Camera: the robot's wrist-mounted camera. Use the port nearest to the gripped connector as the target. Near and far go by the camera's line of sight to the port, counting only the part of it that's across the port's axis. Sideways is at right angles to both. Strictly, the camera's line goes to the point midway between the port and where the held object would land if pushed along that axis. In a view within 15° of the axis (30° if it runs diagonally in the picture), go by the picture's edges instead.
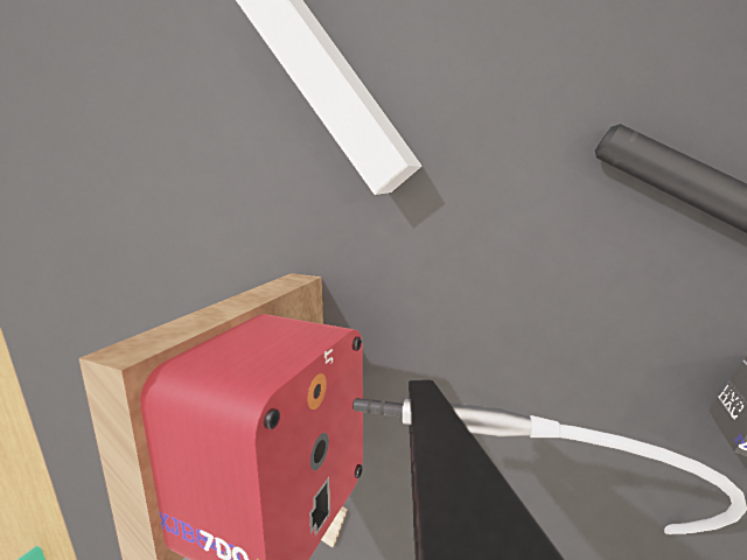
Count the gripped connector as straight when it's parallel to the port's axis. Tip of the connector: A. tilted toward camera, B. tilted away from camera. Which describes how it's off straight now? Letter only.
A
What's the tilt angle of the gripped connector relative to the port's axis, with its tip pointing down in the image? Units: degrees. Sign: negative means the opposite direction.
6
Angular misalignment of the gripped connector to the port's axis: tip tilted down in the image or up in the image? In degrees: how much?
6° down
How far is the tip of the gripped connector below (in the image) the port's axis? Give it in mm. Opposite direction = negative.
0.9
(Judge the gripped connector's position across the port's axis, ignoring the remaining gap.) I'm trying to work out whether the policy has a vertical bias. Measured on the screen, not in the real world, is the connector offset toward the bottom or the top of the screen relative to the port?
Bottom
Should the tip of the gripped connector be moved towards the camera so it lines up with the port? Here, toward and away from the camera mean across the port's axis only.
Yes
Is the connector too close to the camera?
No.
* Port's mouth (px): (317, 391)
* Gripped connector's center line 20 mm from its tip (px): (428, 413)
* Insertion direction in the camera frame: [-0.92, -0.11, 0.38]
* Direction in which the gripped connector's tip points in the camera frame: [-0.96, -0.04, 0.26]
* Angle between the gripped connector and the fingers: 73°
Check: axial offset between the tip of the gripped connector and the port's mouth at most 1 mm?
No
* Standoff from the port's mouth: 10.9 mm
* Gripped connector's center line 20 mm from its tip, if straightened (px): (425, 422)
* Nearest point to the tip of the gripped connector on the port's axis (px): (352, 400)
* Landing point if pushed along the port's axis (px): (318, 395)
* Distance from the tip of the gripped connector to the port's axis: 1.8 mm
